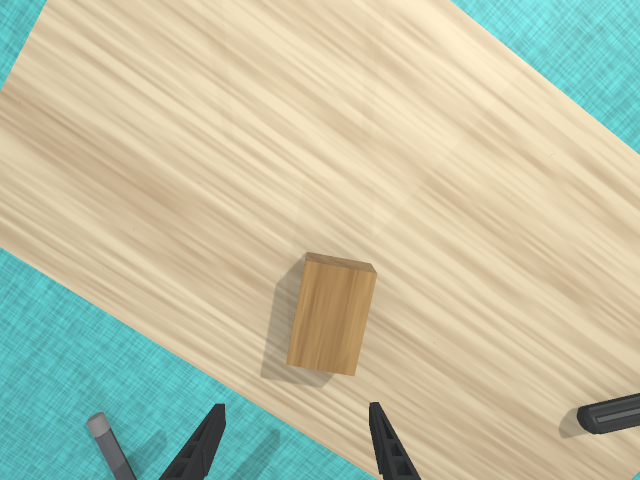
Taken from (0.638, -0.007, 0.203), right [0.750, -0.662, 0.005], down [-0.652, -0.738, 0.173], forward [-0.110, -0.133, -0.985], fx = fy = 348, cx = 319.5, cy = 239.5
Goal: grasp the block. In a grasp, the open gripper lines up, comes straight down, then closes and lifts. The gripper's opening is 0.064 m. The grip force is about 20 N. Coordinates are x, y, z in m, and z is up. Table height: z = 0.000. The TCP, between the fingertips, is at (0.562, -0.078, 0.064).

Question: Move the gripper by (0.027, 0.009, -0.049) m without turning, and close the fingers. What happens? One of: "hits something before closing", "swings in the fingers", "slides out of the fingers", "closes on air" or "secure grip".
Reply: secure grip
